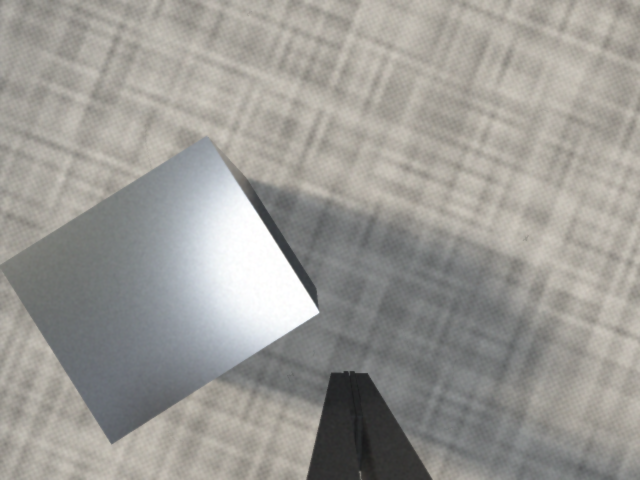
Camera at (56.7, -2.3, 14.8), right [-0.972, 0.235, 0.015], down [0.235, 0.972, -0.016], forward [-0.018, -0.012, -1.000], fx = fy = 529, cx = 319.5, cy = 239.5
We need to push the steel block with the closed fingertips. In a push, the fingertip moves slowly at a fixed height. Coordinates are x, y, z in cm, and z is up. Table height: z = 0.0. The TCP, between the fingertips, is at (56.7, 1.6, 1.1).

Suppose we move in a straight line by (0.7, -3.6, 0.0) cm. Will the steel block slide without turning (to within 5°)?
No.

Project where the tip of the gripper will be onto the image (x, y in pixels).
(290, 266)

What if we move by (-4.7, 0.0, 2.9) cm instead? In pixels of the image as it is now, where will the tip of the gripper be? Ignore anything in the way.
(580, 377)
